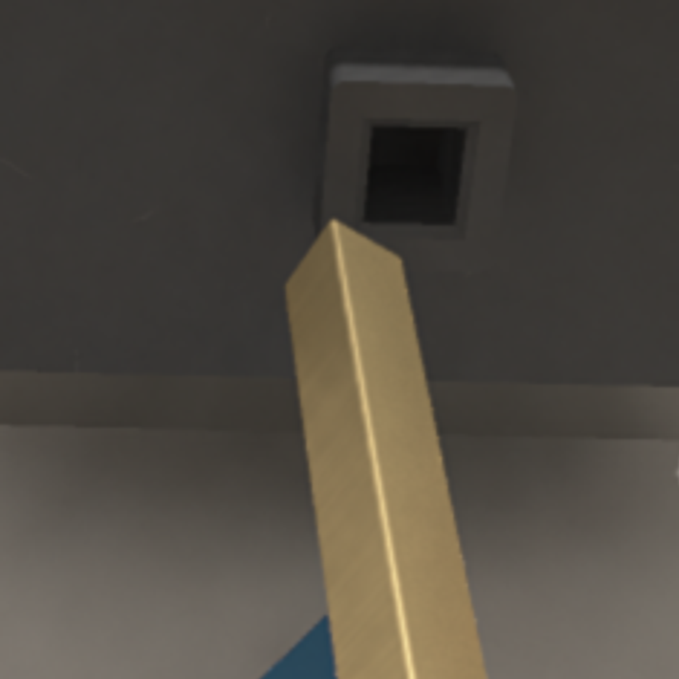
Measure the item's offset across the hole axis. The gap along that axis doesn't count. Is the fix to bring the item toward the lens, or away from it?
Toward the lens, 3 mm.

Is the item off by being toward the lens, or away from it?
Away from the lens, 3 mm.

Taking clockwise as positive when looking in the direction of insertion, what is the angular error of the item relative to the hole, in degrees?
30°

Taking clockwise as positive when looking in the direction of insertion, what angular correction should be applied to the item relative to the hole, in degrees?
-30°

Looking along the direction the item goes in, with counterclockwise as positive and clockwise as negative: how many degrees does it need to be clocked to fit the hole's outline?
30°

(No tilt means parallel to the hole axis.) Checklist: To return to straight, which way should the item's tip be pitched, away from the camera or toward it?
The tip should be pitched 9° away from the camera.

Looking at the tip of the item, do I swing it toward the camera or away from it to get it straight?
Away

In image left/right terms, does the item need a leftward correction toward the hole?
No
